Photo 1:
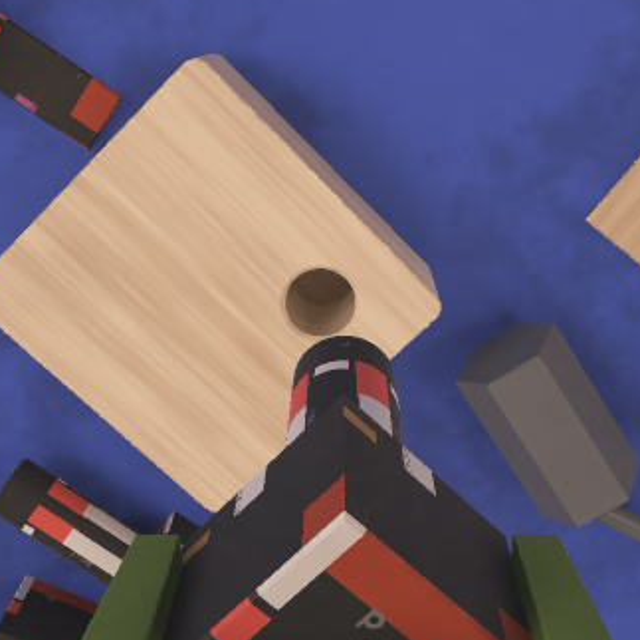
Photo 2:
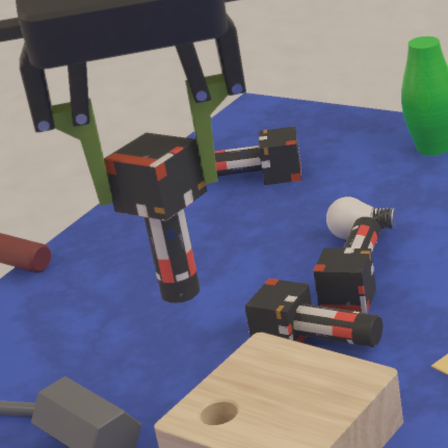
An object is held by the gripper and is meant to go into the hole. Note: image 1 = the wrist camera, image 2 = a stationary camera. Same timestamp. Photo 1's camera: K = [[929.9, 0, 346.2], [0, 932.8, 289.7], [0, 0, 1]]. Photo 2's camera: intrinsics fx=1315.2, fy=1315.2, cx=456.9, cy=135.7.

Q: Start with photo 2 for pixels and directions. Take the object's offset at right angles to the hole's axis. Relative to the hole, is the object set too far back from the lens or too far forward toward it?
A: Too far forward toward the lens, 9.8 mm.
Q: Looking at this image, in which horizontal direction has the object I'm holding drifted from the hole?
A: To the left.
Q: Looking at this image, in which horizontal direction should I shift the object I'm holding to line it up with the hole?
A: To the right.
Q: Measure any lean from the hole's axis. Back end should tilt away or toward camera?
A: toward
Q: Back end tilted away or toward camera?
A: away
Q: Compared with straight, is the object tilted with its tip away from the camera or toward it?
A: It's tilted with its tip toward the camera.
